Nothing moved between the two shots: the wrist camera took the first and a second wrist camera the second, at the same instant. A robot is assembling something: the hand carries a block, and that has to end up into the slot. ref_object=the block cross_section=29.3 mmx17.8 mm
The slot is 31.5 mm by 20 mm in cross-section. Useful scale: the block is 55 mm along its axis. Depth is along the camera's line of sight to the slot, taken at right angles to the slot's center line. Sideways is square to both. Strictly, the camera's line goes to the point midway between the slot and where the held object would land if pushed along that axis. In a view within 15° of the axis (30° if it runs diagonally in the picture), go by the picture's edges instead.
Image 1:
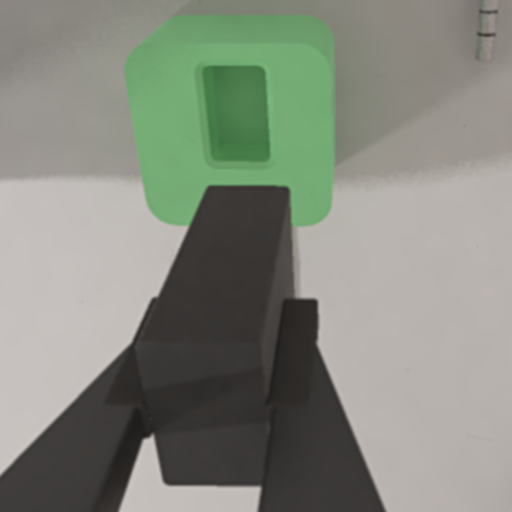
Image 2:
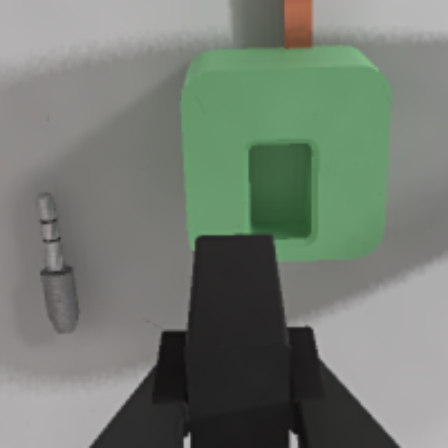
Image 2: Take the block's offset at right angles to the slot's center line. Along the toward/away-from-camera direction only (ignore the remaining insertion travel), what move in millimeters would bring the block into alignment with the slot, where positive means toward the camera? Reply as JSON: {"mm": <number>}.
{"mm": -3.3}
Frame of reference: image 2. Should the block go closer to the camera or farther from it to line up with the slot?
Farther
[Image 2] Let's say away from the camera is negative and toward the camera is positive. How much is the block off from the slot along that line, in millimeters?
+3.3 mm
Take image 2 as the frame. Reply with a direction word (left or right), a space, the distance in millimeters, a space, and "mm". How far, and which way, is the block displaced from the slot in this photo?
left 15.0 mm
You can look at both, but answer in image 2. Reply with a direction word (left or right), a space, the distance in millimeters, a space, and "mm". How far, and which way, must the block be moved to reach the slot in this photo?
right 15.0 mm
